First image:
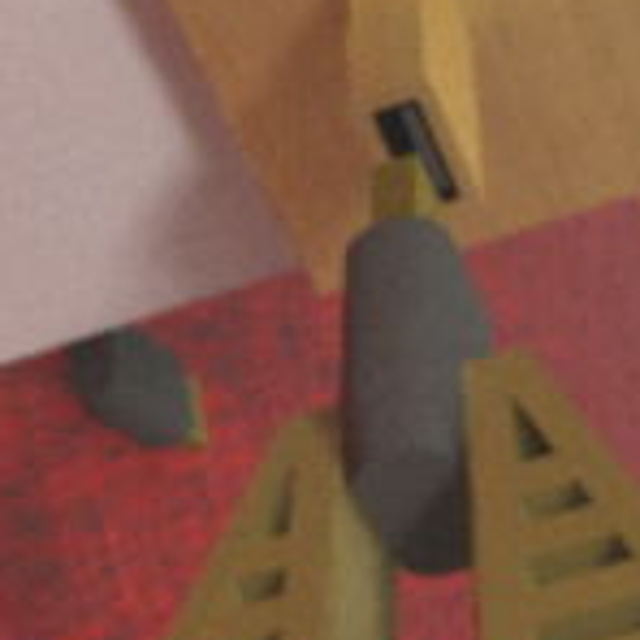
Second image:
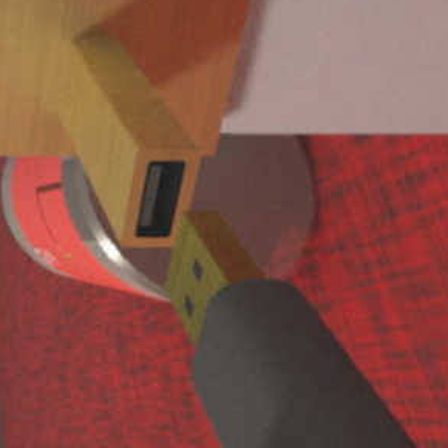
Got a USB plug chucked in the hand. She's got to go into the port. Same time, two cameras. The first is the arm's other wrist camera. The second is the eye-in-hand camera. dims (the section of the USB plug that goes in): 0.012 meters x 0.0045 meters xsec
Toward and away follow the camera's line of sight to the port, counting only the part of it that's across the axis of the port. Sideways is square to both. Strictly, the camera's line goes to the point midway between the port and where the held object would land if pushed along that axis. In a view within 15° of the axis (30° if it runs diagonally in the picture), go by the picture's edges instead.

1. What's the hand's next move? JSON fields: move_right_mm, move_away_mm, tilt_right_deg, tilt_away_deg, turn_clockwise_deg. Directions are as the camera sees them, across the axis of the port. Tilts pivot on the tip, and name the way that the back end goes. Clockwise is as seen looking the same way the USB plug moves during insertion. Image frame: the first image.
{"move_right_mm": 0.1, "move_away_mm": -0.1, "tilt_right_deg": 0, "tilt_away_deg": 0, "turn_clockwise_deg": 0}

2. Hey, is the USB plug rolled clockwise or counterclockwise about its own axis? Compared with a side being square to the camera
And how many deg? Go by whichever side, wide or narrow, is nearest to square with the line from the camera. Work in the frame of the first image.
Counterclockwise, 20°

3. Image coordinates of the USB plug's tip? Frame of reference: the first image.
(417, 210)

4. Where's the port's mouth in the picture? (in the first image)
(416, 156)

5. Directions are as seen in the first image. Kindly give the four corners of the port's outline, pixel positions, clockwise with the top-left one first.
(368, 112), (417, 96), (463, 198), (416, 213)

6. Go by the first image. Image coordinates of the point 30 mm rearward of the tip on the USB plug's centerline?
(422, 432)

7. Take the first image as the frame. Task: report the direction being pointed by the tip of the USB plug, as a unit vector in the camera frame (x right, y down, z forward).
[-0.03, -0.52, 0.85]

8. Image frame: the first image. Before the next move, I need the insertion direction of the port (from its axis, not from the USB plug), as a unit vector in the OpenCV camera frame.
[-0.03, -0.52, 0.85]

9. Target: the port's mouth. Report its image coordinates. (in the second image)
(159, 200)

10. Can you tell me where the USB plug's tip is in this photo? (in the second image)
(190, 250)

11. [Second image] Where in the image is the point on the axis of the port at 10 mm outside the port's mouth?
(193, 257)

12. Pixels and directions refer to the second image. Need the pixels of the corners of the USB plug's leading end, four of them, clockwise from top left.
(180, 209), (219, 209), (200, 288), (163, 288)

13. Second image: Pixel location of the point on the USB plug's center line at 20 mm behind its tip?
(287, 411)

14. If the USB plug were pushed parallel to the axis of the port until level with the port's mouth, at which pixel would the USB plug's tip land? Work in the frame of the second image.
(160, 200)

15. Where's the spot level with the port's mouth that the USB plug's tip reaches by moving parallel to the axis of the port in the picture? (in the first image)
(415, 156)
